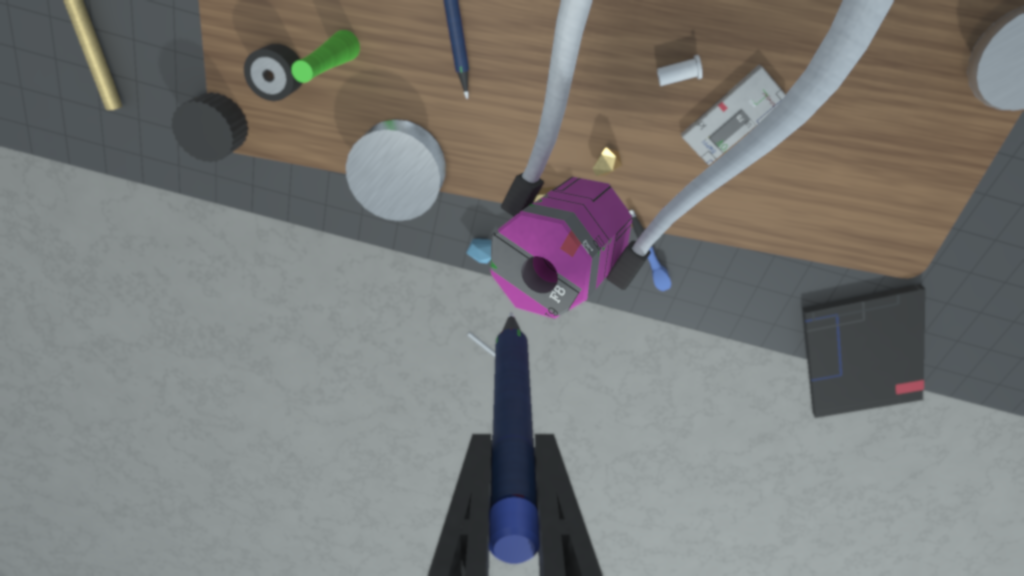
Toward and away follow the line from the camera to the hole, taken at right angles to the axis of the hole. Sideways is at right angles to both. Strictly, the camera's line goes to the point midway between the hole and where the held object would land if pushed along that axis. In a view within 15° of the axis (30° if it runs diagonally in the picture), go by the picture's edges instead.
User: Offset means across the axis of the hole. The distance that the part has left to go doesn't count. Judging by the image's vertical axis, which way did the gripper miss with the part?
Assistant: Down
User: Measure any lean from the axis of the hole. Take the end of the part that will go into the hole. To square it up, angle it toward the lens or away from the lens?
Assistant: Toward the lens
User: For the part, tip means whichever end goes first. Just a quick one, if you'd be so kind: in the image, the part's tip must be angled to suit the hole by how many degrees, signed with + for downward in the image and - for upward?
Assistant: +20°
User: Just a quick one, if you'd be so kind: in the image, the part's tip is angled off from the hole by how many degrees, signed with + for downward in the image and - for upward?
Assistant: -20°
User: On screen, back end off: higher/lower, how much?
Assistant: Lower, 20°
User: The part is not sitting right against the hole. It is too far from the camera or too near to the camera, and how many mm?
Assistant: Too far from the camera, by 4.9 mm.
